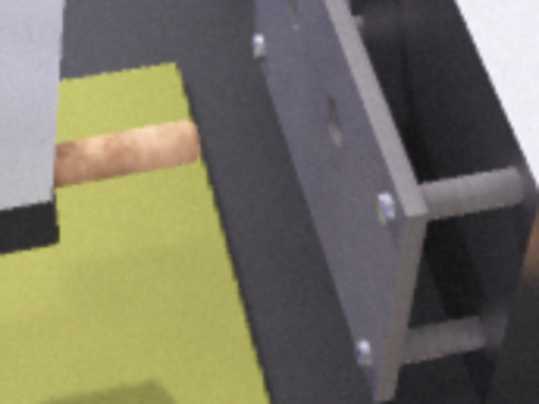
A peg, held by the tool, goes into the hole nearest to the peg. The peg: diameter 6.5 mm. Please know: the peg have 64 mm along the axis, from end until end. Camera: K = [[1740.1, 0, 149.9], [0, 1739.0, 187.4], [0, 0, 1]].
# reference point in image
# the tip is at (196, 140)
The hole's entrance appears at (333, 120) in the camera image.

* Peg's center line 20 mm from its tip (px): (64, 164)
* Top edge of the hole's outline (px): (329, 95)
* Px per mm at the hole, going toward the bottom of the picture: 6.7
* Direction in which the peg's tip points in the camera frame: [0.98, -0.18, 0.11]
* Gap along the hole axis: 21 mm
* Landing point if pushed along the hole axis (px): (333, 115)
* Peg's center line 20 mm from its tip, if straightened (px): (64, 164)
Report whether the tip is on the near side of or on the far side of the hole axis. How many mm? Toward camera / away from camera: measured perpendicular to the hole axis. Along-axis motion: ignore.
0 mm
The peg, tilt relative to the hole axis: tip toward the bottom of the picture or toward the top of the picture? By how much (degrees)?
0 degrees
